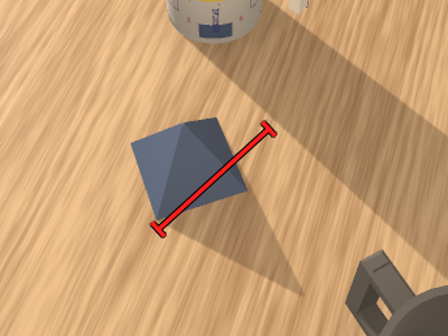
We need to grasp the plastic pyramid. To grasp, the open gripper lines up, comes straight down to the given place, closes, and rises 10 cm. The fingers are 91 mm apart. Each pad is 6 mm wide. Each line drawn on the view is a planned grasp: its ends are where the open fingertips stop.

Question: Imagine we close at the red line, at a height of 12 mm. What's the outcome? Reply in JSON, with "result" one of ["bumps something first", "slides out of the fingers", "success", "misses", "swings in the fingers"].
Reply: {"result": "slides out of the fingers"}
